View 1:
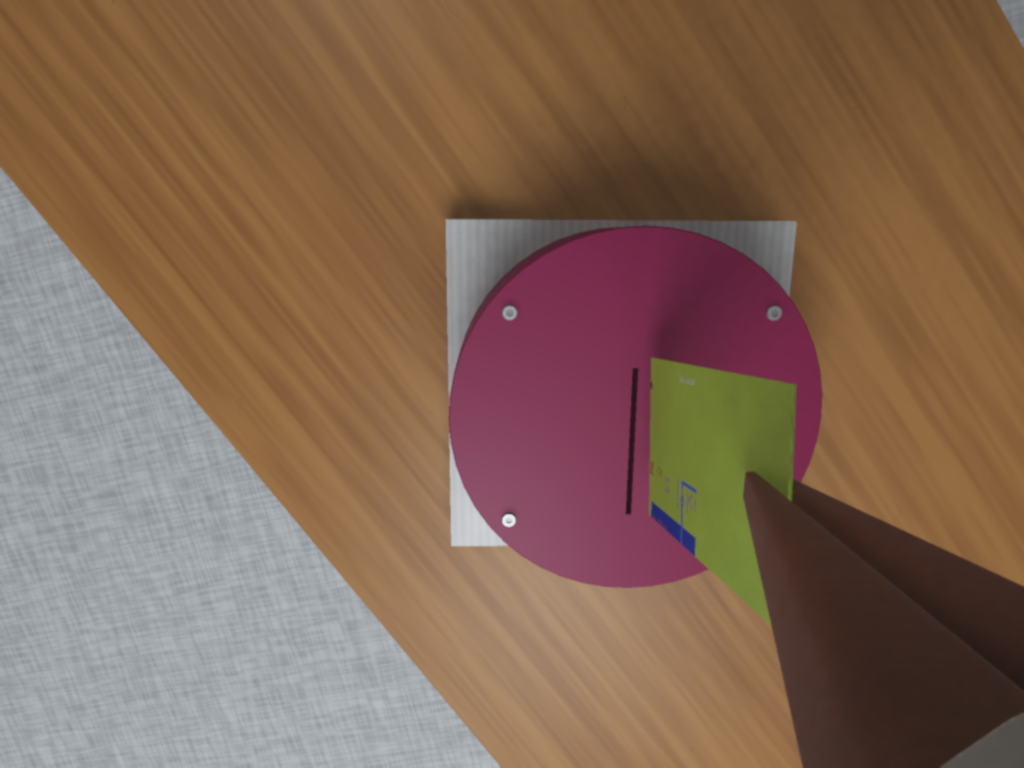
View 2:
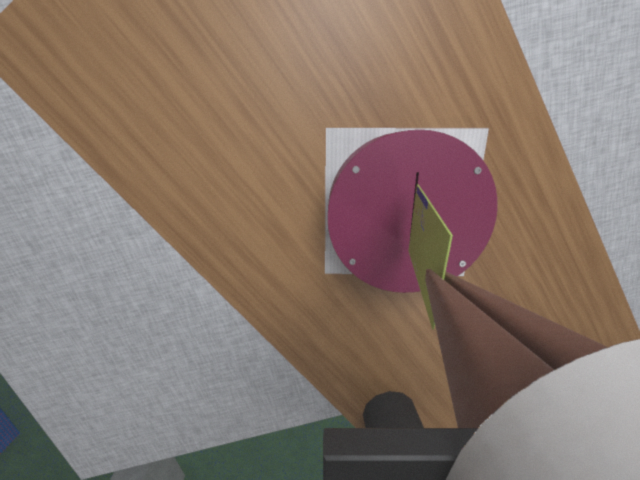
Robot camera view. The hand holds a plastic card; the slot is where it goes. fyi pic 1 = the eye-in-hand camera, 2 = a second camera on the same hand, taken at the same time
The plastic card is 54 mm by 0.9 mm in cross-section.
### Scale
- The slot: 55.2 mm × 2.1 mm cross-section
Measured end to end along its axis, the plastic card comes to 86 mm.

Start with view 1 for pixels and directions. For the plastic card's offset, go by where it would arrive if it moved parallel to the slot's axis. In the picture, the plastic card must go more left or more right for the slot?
More left
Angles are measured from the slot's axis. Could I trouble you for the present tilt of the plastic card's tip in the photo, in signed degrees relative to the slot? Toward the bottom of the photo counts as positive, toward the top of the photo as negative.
+7°
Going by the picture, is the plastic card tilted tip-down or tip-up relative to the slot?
tip-down
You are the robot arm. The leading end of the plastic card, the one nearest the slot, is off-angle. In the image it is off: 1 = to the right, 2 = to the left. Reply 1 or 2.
2
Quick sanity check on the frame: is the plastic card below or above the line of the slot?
Above
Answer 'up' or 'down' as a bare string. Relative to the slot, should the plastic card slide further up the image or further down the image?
down
